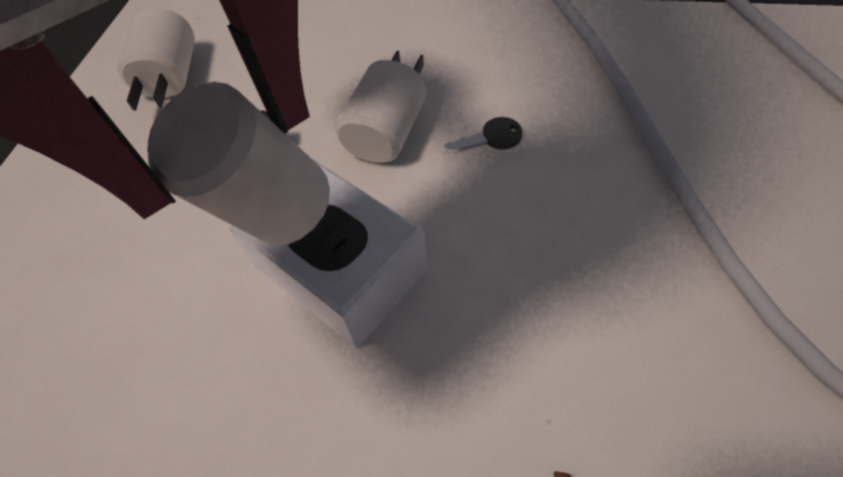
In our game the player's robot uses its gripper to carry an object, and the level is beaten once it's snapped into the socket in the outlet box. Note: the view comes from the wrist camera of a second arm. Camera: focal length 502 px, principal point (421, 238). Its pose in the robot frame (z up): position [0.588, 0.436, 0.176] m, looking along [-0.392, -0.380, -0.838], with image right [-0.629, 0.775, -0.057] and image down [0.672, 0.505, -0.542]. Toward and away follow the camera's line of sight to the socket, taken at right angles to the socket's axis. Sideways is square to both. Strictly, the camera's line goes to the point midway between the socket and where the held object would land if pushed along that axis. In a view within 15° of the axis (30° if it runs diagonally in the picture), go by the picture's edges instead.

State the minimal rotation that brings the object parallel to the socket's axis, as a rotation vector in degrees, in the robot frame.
[-2, -19, 0]
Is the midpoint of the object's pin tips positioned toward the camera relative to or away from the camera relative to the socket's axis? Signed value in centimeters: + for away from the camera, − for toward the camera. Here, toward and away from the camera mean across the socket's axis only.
0.10
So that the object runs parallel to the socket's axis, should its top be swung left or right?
right
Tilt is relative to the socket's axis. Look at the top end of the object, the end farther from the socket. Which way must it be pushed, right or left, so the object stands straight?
Right
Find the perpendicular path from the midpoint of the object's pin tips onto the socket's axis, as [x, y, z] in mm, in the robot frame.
[-0.3, 1.3, 0.0]
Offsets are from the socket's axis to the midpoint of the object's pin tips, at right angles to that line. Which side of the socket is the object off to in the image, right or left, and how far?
Left, 0.9 mm
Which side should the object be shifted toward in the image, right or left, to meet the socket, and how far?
Right, 0.9 mm
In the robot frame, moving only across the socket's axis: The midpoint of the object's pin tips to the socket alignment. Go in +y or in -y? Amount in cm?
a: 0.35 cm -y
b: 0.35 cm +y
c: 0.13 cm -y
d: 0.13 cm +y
d
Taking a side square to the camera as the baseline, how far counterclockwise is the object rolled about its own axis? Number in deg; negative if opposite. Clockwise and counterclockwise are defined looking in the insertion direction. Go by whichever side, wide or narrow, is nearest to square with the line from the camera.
-9
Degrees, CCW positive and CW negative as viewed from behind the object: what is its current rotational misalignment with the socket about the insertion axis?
-10°
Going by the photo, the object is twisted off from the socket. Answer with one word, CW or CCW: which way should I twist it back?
CCW
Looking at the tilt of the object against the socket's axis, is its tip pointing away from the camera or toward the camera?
away
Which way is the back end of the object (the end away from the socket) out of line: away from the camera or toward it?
Toward it
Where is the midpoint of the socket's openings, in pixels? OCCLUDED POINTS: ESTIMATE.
(326, 236)
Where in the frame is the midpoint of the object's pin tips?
(318, 221)
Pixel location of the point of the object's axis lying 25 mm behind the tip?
(277, 192)
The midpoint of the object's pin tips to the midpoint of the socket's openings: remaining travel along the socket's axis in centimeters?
0.84 cm
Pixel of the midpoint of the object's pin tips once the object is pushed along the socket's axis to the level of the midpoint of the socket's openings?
(323, 234)
